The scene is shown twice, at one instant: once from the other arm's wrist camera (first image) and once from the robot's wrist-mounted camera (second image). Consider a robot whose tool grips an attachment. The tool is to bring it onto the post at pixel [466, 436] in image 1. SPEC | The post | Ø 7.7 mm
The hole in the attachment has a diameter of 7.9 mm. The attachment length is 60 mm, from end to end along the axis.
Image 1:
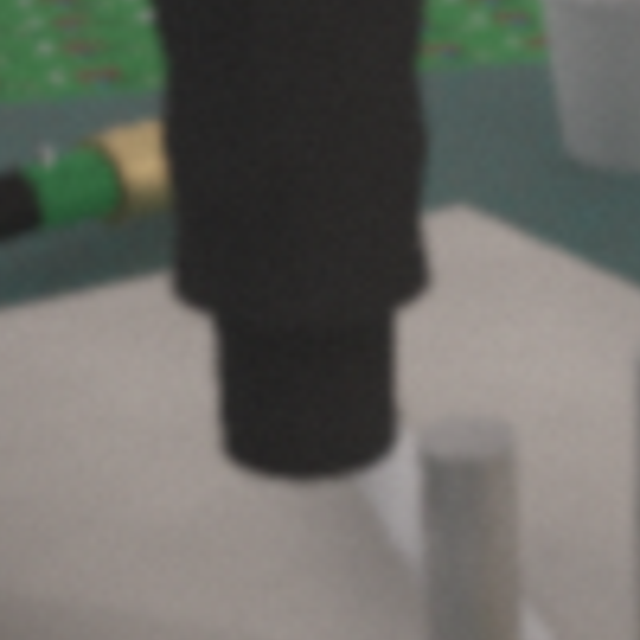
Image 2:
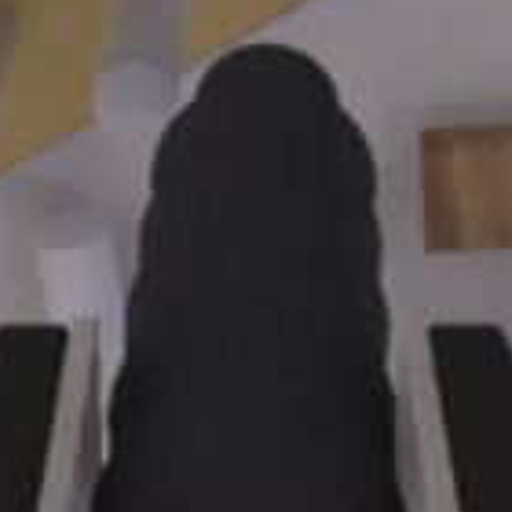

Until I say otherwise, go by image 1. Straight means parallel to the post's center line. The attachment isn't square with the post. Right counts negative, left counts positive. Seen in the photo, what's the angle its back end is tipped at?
-1.8°

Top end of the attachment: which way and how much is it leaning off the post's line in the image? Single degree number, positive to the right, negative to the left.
1.8°

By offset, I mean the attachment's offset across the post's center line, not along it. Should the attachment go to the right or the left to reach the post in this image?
The right

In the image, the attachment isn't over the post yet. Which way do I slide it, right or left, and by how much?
Right, 11.7 mm

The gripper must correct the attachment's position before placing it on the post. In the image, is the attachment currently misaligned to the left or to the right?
To the left

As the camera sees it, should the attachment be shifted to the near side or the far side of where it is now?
the far side

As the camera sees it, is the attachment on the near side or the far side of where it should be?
the near side
